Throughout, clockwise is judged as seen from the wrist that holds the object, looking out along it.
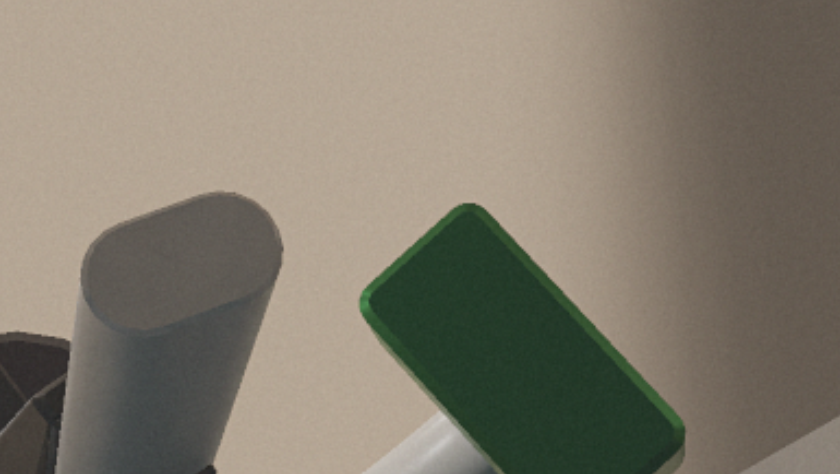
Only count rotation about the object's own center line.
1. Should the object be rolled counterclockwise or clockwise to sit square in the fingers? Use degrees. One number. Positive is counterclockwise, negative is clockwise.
-15

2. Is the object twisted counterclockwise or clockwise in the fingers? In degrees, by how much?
15 degrees counterclockwise
